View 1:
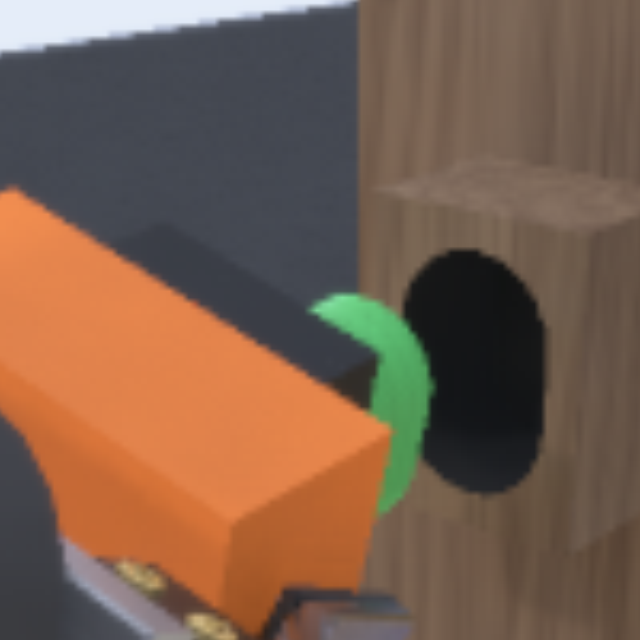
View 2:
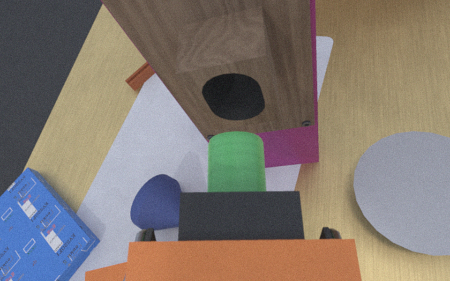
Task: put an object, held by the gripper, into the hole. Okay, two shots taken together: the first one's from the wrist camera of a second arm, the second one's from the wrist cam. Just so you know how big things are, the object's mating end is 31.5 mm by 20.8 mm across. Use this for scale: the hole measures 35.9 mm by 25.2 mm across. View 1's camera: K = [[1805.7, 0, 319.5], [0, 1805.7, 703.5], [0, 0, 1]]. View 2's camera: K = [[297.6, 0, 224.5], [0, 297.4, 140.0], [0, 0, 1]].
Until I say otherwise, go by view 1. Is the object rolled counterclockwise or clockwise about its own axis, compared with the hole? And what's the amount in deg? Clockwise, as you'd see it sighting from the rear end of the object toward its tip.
16 degrees clockwise
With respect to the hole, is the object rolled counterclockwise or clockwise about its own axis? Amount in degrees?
16 degrees clockwise
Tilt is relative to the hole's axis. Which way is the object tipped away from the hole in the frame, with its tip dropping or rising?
rising
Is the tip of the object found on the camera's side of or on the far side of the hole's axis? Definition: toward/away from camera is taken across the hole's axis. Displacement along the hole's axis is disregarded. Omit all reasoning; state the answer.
Camera's side
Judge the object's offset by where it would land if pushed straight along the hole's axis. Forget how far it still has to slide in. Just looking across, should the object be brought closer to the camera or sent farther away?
farther away
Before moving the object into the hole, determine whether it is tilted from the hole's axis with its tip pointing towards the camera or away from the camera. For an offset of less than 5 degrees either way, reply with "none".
none
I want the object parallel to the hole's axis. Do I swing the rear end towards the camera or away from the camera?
Towards
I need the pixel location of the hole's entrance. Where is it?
x=471, y=375
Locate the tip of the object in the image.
x=364, y=403
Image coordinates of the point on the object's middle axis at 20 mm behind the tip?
x=262, y=459
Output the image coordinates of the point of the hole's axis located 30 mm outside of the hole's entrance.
x=337, y=437
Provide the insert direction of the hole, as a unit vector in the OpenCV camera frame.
[0.64, -0.39, 0.66]
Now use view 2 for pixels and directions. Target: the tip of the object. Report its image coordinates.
x=235, y=147
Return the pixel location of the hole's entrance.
x=234, y=99
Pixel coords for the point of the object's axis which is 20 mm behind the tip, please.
x=236, y=197
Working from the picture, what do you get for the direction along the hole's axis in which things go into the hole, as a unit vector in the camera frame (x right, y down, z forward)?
[-0.01, -0.89, 0.46]
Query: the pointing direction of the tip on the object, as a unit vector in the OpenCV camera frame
[-0.01, -0.92, 0.39]
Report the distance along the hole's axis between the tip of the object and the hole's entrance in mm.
25.0 mm
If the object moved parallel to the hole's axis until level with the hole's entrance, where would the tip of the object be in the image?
x=233, y=95
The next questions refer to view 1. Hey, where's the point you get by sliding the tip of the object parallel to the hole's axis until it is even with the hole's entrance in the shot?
x=474, y=353
